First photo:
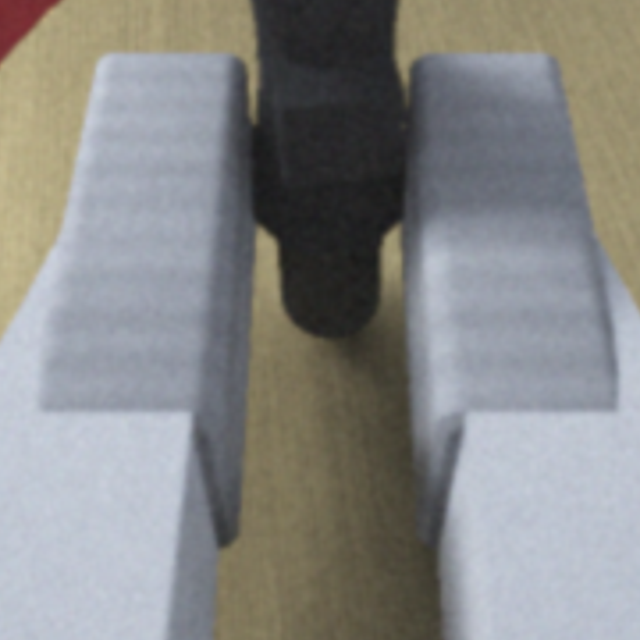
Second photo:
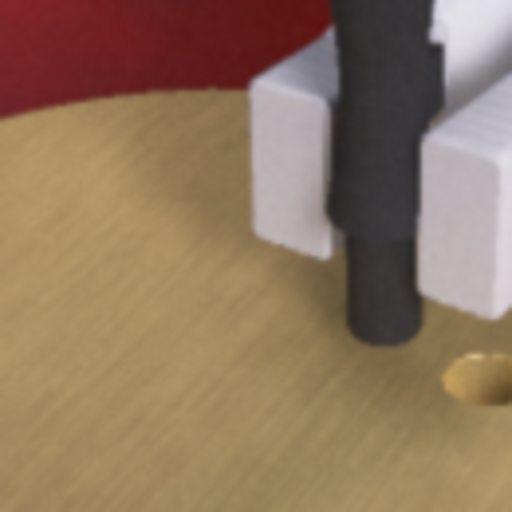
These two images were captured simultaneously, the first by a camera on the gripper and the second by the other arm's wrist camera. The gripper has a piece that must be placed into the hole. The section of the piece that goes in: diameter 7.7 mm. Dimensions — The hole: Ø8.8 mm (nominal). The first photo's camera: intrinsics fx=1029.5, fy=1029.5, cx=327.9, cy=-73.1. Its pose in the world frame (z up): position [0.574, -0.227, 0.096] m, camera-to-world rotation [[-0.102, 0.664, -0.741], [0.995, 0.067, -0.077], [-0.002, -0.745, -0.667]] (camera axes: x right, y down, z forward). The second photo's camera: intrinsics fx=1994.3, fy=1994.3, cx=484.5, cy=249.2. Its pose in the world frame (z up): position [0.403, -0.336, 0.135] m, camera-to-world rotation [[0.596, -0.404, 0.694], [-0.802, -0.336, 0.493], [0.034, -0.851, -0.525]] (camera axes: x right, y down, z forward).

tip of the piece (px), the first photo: [330, 294]
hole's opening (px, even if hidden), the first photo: [170, 303]
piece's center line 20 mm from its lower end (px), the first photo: [327, 124]
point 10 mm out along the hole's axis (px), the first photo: [156, 232]
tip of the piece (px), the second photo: [385, 325]
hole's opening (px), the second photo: [489, 379]
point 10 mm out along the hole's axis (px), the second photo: [493, 294]
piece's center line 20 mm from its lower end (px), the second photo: [383, 156]
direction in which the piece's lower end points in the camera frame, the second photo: [-0.02, 0.83, 0.56]
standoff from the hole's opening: 1.7 mm
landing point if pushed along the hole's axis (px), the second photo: [385, 339]
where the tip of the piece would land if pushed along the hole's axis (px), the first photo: [330, 305]

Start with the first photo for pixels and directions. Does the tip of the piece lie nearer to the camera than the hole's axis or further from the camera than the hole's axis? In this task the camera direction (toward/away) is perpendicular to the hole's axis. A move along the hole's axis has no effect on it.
nearer

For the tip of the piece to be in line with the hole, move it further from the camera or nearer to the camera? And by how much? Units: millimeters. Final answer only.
2.1 mm further

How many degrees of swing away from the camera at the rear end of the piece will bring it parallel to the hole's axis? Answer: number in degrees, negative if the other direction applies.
-2
